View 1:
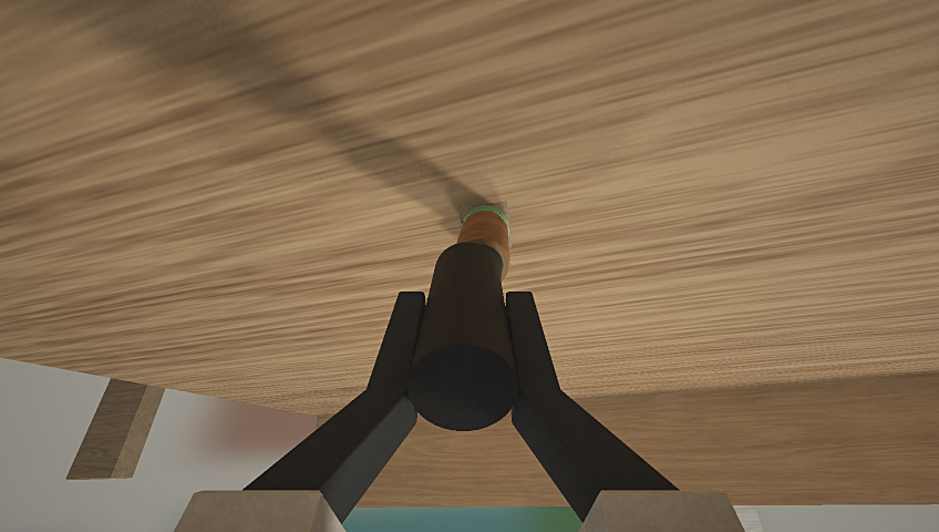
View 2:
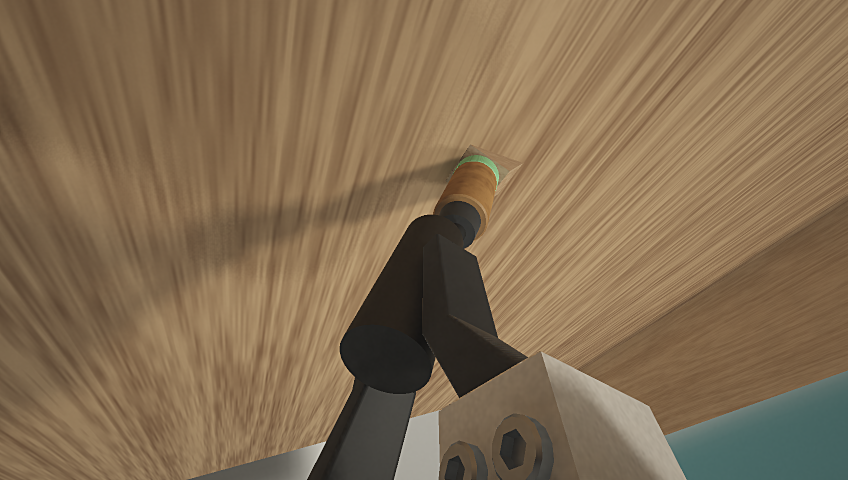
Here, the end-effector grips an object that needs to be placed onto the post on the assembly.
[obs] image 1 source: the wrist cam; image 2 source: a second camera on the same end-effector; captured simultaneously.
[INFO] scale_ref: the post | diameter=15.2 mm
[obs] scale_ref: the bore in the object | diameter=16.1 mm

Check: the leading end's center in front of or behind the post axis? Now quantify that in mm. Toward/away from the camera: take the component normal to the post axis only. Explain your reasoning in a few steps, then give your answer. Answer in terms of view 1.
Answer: View 1: leading end at (466, 272), post at (478, 284)
View 2: leading end at (434, 240), post at (451, 242)
Let g be the gap along the axis, d the offset away from view 1's camera, and s the offset to the right in view 1
s ≈ -3.8 mm
In view 1 it looks -3.2 mm out along the axis: 0.44 g + 0.9 d + 0.04 s = -3.2
In view 2 it looks -5.2 mm across the axis (right is positive): 0.86 d + 0.51 s = -5.2
Solving: g = 0.8 mm, d = -3.8 mm
Final answer: in front, 3.8 mm

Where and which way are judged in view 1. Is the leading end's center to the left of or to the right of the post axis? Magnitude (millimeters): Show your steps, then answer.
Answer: Leading end at (466, 272), post at (478, 284)
Gap along the axis ≈ 0.8 mm
Pushed straight on, it lands at (467, 271)
Its miss has a component of 12.9 px to the left
Scale that way ≈ 3.36 px/mm
Offset = 12.9 / 3.36 = 3.8 mm
Final answer: left, 3.8 mm

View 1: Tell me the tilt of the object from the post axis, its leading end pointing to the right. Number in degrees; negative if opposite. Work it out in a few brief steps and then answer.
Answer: Leading end at (466, 272)
30 mm back along its center line: (465, 329)
If it were straight, that would be at (455, 328)
The difference has a component of 9.6 px to the right
At about 4.58 px/mm, that's 9.6 / 4.58 = 2.1 mm
Its back end leans asin(2.1 / 30) = 4° that way, so its leading end points to the left
Final answer: -4

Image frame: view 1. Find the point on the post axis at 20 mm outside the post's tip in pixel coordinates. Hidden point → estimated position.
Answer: (473, 319)

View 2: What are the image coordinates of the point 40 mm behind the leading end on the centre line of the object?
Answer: (397, 329)

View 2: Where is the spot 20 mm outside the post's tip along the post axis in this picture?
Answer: (436, 281)

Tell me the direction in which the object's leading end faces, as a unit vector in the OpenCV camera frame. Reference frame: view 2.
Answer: [0.22, -0.47, 0.86]

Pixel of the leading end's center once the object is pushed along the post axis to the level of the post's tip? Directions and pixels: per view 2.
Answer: (434, 239)
